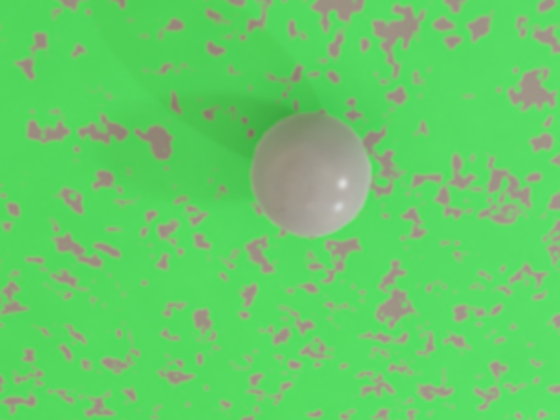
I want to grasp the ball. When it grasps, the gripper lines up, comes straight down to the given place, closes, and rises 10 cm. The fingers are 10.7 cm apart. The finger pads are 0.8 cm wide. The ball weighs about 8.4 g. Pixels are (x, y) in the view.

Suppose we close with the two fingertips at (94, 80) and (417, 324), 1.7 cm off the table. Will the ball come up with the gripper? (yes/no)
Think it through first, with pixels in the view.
Way in: clear.
The fingers overlap it by 0.9 cm from their tips.
They meet a corner or a slope.
That's too steep for friction to hold.
Answer: no
